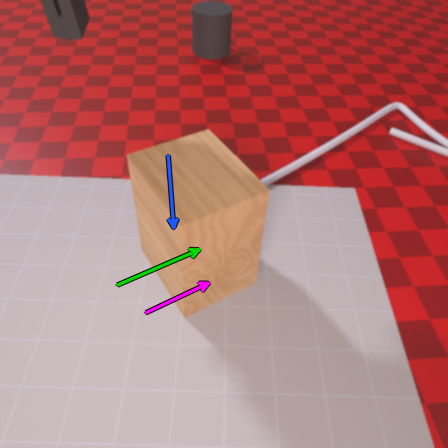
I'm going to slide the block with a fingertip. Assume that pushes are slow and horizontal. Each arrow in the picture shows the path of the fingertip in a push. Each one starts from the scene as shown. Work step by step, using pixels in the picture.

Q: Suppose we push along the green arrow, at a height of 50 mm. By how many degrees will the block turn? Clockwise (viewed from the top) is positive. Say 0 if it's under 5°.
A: Center of mass: [196, 224]
Path: [117, 284] to [198, 249]
Looking along the push, its line passes 25 mm right of the center of mass.
Pushing on the right turns it counterclockwise.
Answer: -30

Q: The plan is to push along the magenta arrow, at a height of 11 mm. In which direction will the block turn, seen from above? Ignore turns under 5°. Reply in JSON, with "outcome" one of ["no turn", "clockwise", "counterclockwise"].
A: Center of mass: [196, 224]
Path: [146, 312] to [208, 283]
Looking along the push, its line passes 24 mm right of the center of mass.
Pushing on the right turns it counterclockwise.
Answer: {"outcome": "counterclockwise"}
